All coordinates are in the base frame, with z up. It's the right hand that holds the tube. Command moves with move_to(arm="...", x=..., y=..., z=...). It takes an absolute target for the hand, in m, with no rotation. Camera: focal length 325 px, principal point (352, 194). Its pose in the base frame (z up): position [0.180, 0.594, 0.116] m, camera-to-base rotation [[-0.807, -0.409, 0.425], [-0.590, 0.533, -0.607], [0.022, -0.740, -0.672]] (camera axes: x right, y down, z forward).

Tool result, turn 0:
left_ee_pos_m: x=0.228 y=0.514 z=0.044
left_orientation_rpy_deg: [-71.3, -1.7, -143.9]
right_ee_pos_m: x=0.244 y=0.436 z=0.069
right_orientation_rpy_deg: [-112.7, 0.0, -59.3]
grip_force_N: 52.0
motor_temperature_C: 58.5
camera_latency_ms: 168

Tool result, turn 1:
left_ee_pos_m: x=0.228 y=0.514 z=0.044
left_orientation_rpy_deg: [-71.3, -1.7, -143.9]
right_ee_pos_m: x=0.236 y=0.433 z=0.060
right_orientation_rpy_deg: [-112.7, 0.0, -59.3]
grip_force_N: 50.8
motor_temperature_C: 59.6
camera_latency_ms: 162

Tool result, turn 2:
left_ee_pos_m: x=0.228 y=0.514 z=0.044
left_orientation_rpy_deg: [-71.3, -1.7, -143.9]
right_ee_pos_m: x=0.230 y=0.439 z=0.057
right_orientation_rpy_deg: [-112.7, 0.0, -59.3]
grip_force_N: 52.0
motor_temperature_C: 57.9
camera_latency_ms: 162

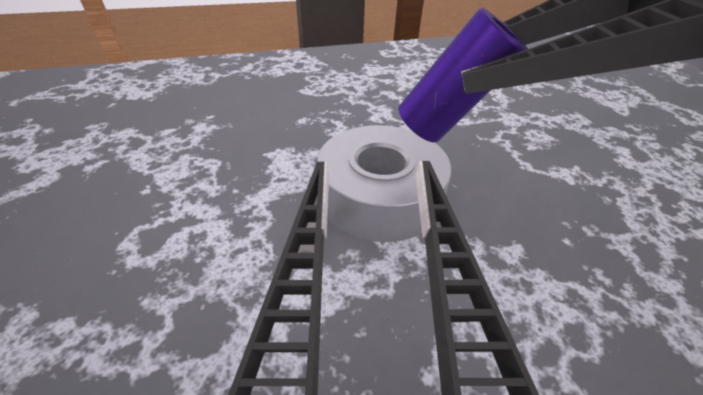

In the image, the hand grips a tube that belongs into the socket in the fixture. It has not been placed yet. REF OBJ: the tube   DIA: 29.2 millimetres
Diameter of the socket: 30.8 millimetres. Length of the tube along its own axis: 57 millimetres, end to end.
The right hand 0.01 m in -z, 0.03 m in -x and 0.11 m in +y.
move_to(arm="right", x=0.200, y=0.549, z=0.047)
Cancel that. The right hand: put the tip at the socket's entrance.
move_to(arm="right", x=0.250, y=0.441, z=0.026)
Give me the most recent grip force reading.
52.0 N
